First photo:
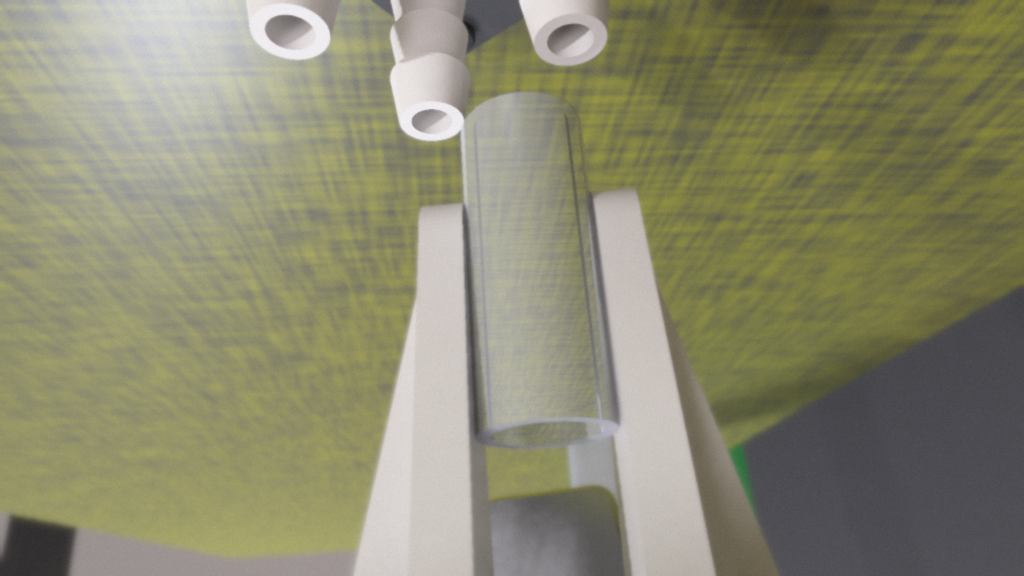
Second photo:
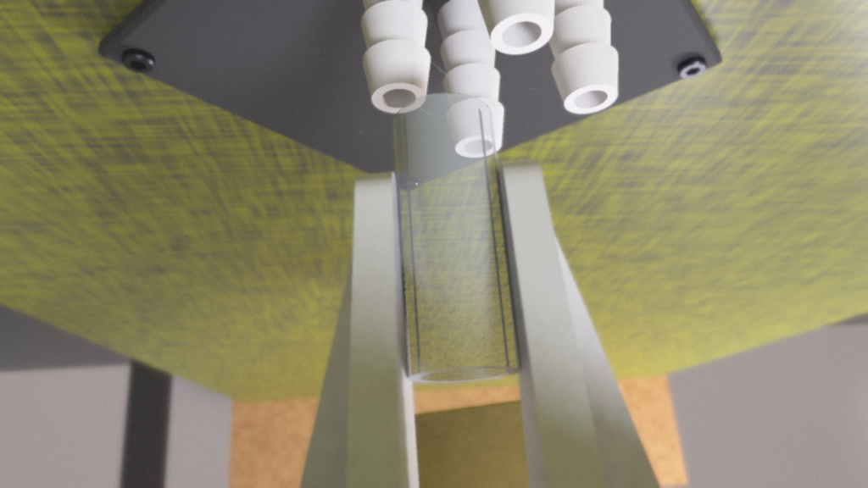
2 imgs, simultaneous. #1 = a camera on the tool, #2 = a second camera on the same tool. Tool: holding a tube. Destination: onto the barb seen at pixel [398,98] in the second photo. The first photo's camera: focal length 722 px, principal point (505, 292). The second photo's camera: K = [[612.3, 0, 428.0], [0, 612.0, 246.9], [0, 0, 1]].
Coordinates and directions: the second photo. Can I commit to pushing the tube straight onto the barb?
No. Shift the tube 6.0 mm to the left and 5.4 mm away from the viewer. Then push it straight on.
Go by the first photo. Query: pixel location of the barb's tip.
(570, 40)
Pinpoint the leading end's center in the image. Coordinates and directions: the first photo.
(521, 128)
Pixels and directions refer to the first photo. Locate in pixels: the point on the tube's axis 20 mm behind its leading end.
(534, 291)
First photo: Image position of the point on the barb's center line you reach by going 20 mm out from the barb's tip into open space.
(590, 198)
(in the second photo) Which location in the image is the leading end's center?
(442, 119)
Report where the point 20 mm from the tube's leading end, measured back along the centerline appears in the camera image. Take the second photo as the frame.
(454, 257)
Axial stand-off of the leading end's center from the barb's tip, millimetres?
7.3 mm
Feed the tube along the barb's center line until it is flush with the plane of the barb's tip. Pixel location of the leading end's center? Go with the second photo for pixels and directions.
(438, 74)
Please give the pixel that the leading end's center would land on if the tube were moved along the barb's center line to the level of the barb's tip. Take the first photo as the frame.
(516, 77)
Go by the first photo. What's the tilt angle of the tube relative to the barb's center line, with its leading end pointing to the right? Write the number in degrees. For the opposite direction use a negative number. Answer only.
0.0
